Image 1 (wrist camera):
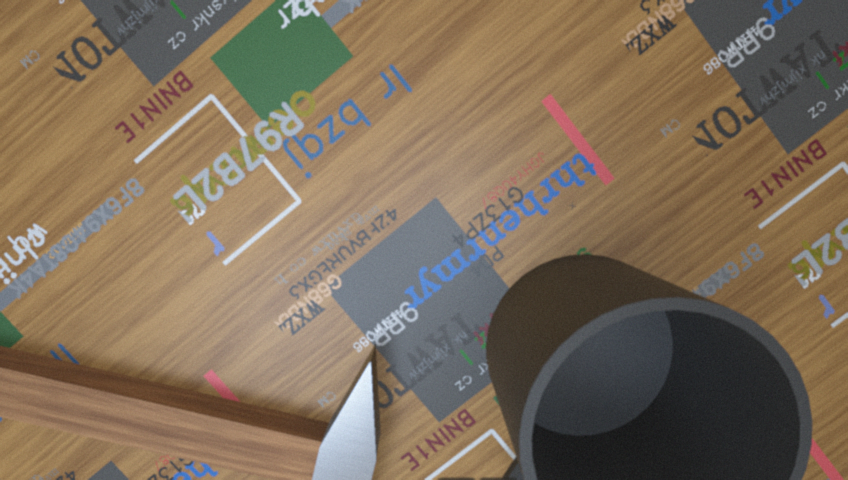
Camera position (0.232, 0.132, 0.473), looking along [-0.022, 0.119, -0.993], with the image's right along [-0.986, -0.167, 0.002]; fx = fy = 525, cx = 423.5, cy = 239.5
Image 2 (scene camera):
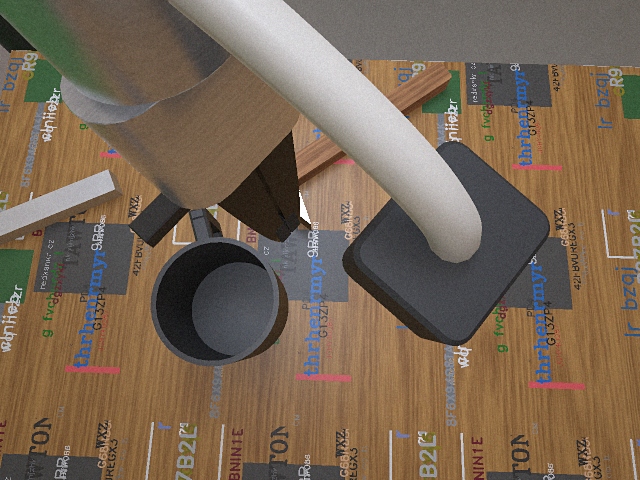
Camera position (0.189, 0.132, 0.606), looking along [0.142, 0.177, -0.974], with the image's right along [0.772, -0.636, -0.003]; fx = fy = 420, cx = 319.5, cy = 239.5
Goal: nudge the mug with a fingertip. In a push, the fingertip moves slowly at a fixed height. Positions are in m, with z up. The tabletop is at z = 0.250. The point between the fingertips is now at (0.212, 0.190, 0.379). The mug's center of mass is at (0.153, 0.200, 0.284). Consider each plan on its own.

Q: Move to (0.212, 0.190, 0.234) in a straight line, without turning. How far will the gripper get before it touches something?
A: About 0.094 m

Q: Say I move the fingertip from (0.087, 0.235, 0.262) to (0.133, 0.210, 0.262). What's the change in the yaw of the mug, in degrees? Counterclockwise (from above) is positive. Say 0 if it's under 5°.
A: 0

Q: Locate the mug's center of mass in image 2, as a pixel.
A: (228, 297)

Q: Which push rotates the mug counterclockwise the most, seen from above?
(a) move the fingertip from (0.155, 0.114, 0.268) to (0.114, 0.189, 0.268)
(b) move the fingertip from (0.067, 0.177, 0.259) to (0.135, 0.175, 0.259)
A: (b)
